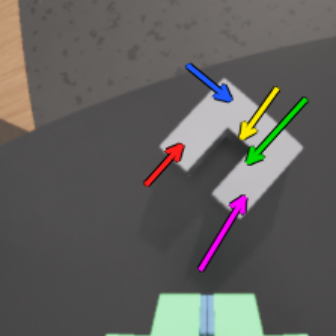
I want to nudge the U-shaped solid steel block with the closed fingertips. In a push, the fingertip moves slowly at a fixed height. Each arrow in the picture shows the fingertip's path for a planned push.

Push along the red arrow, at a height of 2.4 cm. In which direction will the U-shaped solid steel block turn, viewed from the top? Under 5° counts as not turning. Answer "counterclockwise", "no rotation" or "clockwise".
clockwise
